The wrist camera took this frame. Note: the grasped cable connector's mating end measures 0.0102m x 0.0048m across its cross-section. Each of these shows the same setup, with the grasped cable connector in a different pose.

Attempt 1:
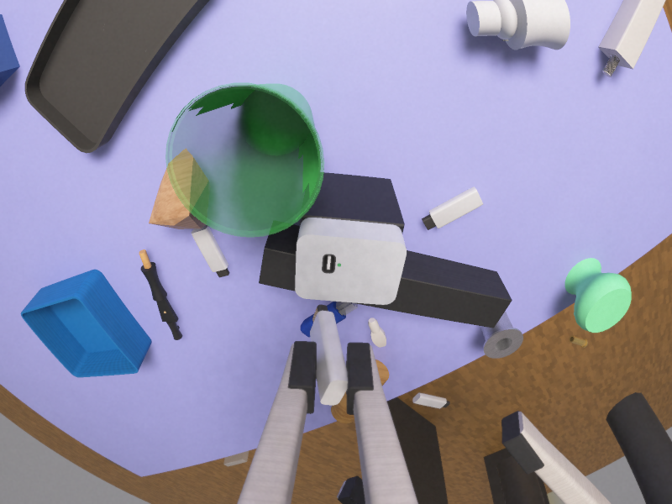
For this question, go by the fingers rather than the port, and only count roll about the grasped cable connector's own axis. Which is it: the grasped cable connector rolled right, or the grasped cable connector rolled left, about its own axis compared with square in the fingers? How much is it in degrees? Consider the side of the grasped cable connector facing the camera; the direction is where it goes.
Right, 18 deg
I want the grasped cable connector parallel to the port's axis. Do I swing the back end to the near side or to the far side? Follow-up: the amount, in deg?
Far side, 3 deg
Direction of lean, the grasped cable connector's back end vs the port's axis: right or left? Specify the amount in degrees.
Right, 9 deg

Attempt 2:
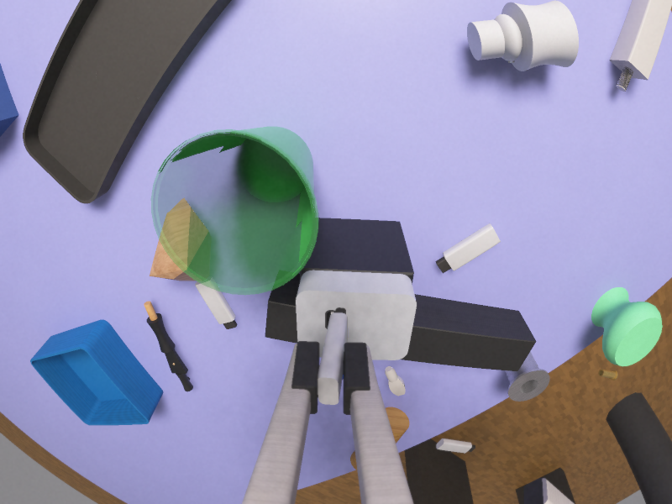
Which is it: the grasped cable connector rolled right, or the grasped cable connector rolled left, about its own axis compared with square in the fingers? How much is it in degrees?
Left, 3 deg
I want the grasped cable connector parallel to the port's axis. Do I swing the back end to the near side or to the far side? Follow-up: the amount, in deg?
Far side, 1 deg
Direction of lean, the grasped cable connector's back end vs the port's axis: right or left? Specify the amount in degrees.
Left, 4 deg

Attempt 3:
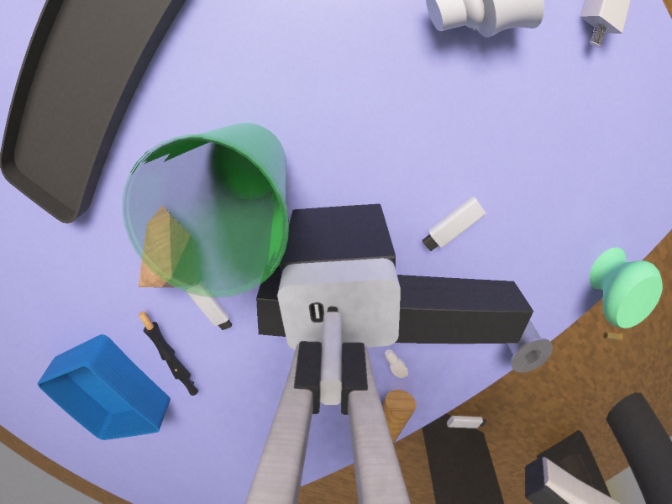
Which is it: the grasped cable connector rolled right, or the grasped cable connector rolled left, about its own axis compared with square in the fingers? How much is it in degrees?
0 deg
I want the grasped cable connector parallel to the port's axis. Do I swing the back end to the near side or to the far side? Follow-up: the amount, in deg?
Far side, 2 deg
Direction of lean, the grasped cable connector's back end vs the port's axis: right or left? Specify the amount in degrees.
Left, 1 deg

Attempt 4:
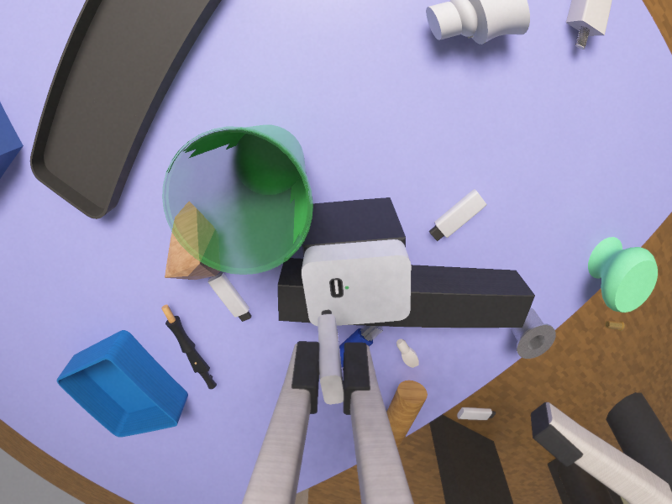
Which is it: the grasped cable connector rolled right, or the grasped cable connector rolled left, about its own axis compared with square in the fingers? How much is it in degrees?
Left, 9 deg
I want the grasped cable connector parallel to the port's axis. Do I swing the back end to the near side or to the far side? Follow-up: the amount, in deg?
Far side, 4 deg
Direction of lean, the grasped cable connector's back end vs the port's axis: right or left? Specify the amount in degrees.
Right, 3 deg

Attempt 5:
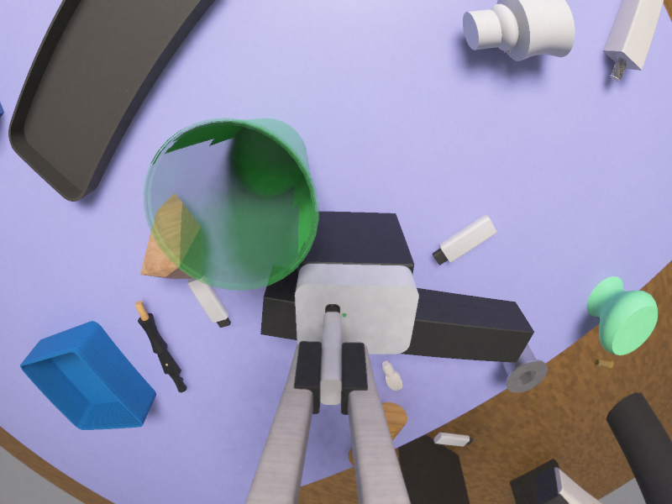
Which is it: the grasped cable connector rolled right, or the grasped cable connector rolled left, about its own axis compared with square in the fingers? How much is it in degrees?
0 deg
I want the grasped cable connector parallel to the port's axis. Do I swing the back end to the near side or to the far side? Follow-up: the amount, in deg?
0 deg
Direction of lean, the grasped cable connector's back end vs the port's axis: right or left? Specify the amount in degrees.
0 deg

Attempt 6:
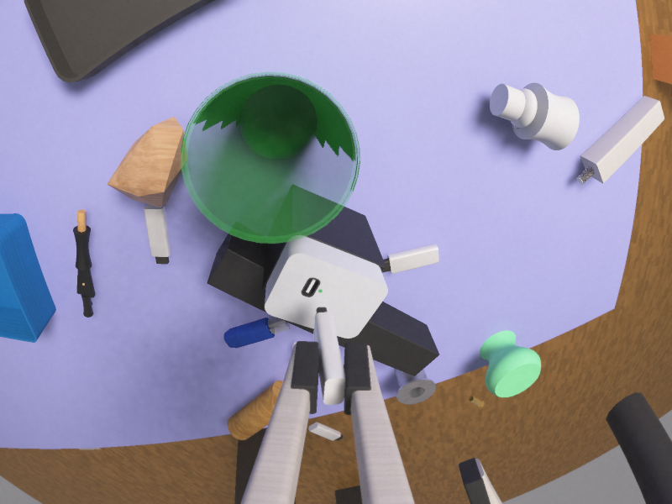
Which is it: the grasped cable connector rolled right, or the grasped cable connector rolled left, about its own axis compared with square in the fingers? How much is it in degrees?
Right, 3 deg
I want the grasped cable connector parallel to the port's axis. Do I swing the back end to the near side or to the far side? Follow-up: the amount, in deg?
Far side, 3 deg
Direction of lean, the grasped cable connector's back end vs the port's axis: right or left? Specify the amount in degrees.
Right, 2 deg

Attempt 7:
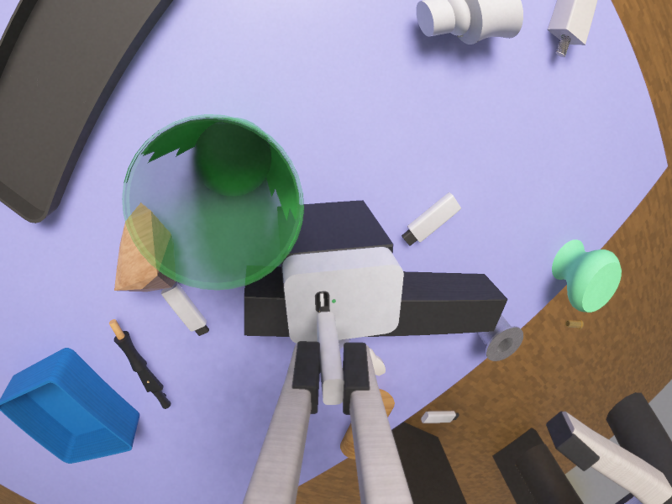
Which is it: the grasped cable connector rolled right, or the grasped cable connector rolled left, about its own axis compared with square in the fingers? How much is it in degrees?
0 deg
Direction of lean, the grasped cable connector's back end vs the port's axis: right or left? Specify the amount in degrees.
Left, 4 deg

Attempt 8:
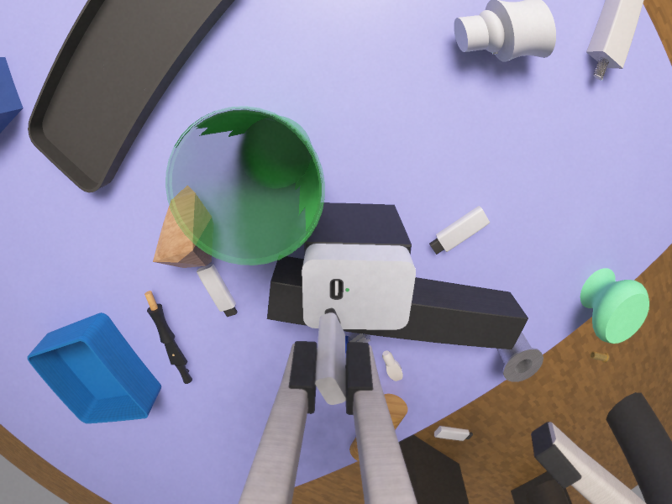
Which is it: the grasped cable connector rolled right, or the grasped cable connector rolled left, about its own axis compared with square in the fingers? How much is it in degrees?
Left, 22 deg
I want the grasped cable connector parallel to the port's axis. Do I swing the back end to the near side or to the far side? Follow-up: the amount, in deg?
0 deg
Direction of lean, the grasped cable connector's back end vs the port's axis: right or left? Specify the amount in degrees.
0 deg
